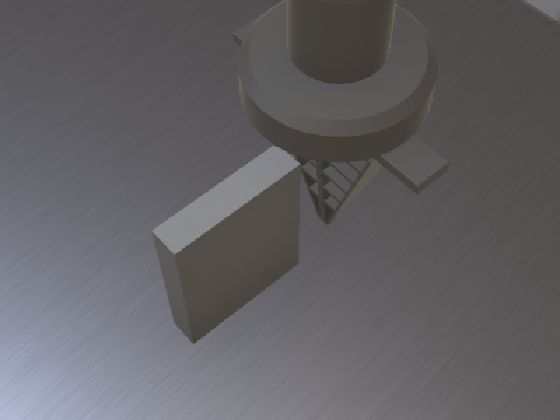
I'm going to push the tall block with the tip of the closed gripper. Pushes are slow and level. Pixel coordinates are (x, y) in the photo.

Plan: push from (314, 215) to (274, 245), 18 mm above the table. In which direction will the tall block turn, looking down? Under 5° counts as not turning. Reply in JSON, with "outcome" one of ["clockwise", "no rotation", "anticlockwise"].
{"outcome": "no rotation"}

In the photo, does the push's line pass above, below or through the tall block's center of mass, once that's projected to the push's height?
Through it

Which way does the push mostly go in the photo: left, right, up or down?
left
